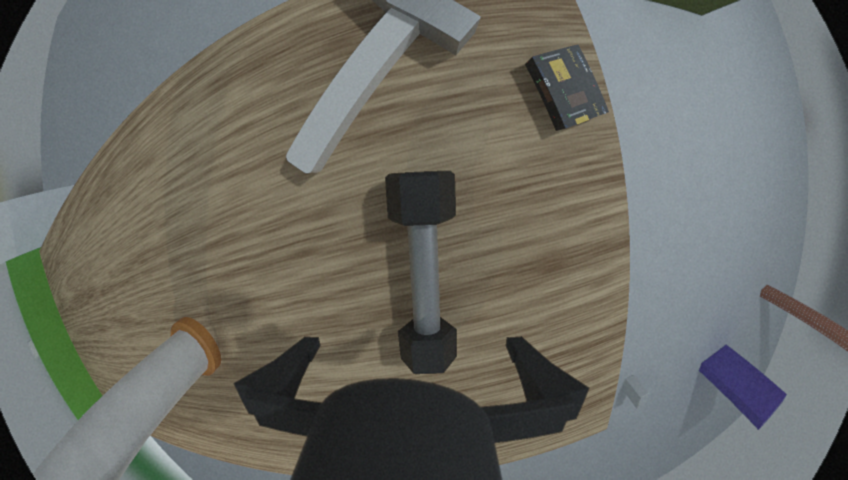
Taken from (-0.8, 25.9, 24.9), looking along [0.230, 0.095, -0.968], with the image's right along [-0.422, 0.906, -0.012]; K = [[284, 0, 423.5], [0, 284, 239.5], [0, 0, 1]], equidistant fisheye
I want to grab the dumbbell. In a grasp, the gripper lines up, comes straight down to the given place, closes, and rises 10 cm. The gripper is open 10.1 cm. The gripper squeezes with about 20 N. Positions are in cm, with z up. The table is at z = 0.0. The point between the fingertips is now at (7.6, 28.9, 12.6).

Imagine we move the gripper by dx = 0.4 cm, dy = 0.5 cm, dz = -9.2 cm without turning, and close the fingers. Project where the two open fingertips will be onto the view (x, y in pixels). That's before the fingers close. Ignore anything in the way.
(360, 284) and (481, 283)

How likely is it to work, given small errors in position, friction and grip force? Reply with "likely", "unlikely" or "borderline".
unlikely
